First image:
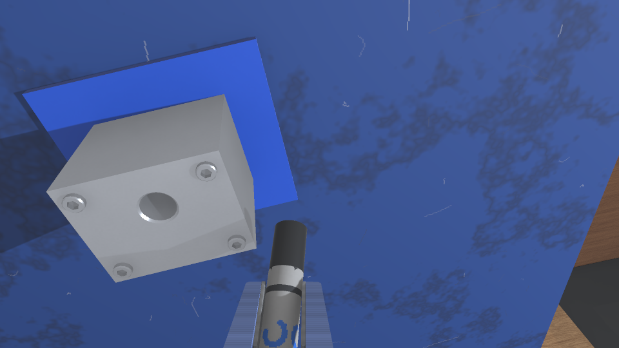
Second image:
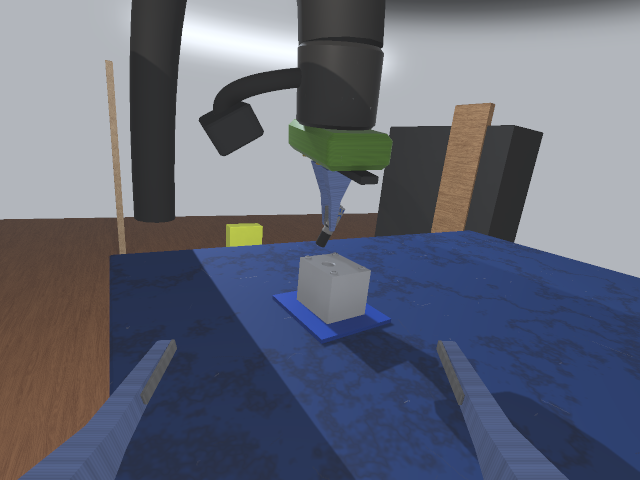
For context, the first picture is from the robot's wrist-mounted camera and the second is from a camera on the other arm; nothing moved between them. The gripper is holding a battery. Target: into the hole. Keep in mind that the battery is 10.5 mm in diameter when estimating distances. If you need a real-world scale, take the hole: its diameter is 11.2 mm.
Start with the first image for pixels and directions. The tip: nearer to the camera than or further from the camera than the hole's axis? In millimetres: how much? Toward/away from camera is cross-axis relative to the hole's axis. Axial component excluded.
Further, 2.2 mm
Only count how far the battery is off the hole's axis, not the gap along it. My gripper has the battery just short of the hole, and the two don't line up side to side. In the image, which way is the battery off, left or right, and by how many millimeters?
Right, 41.8 mm
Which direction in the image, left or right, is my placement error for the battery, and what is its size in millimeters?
Right, 41.8 mm
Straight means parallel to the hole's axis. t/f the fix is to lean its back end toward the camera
true
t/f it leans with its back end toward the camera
false
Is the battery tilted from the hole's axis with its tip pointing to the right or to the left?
Right
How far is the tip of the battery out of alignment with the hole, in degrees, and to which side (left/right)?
9 degrees, right
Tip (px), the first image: (291, 227)
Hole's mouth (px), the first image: (158, 208)
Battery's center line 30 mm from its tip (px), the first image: (280, 322)
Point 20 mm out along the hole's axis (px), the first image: (144, 255)
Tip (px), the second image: (319, 244)
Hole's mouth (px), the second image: (328, 264)
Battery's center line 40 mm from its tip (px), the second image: (338, 210)
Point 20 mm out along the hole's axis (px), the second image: (330, 242)
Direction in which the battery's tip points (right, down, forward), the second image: [-0.46, 0.84, 0.30]
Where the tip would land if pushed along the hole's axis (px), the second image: (319, 249)
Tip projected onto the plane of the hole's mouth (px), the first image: (289, 216)
